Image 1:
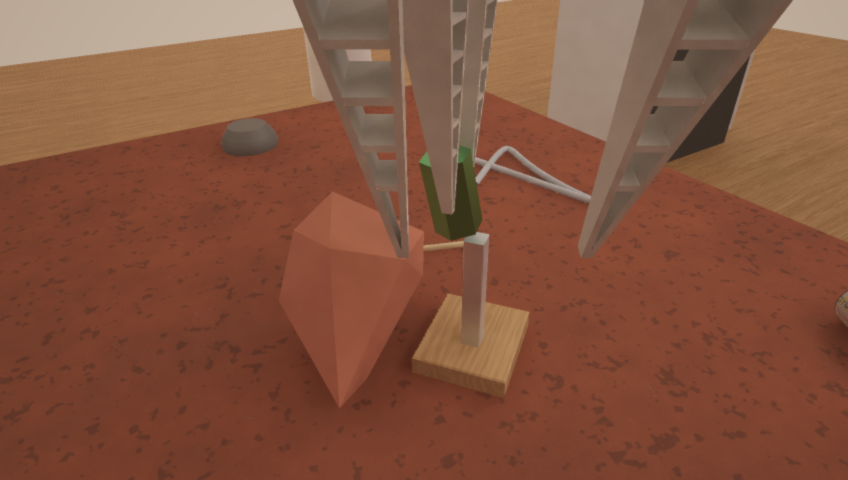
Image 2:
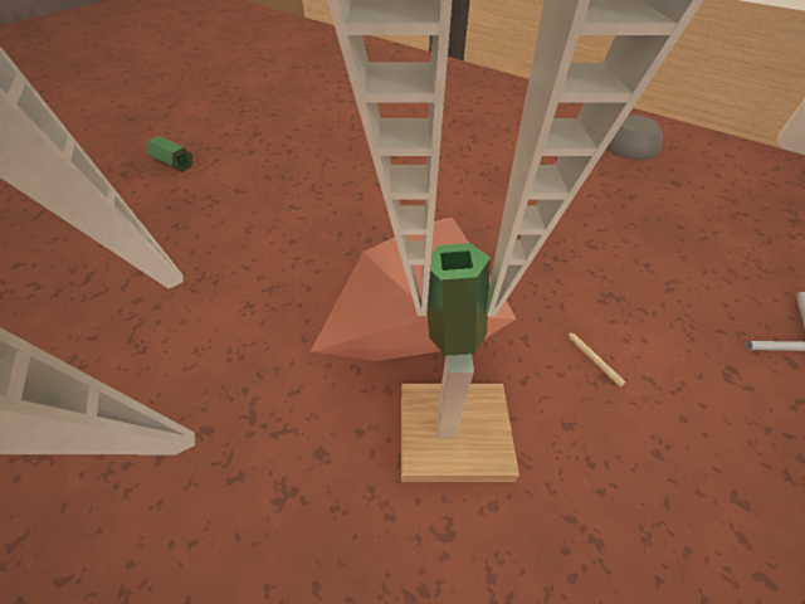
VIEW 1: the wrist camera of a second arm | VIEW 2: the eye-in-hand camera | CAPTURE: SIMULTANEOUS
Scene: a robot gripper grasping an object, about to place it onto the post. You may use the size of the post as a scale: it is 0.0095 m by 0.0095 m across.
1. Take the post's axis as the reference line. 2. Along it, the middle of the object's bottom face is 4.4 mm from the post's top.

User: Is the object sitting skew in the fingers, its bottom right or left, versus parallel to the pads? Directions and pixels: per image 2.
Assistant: right

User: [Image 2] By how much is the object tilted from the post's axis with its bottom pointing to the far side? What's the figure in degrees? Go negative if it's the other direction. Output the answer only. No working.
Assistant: -7

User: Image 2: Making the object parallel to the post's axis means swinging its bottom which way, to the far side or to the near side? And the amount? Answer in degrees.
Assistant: 7° to the far side

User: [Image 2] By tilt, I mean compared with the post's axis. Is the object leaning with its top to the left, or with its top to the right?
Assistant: Top to the left

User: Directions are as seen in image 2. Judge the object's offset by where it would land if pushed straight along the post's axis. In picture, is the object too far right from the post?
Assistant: No

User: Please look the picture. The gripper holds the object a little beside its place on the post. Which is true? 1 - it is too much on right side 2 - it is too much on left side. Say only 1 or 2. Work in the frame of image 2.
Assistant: 2

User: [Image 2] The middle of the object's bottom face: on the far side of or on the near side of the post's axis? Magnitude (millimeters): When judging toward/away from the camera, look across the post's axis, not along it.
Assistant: 8 mm to the far side

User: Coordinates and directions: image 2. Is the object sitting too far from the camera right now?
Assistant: Yes
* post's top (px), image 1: (476, 237)
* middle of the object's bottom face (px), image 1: (458, 226)
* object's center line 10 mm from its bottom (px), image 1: (455, 208)
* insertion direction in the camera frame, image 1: [0.02, 0.84, 0.54]
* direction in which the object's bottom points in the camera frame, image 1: [0.20, 0.80, 0.56]
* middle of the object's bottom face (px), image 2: (457, 336)
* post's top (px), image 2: (460, 361)
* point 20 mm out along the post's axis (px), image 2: (466, 329)
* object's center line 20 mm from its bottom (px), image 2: (457, 296)
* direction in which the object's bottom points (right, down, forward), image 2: [0.10, 0.75, 0.66]
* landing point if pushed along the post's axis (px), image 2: (456, 343)
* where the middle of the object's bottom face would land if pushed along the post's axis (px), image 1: (458, 235)

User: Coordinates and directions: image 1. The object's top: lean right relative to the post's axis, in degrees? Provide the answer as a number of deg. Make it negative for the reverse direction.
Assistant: -10

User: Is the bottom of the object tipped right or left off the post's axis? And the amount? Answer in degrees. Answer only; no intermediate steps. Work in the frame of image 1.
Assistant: 10° right
